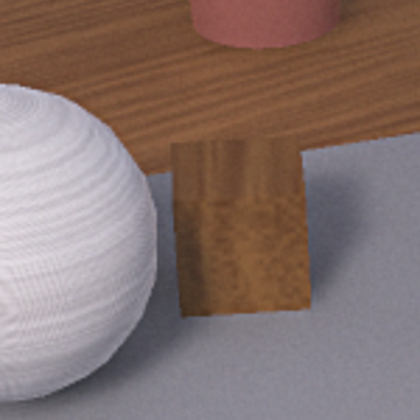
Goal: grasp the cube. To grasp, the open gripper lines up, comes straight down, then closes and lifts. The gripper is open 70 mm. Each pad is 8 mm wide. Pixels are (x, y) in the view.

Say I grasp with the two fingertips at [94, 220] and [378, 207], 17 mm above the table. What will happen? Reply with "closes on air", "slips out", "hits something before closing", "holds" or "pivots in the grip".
holds
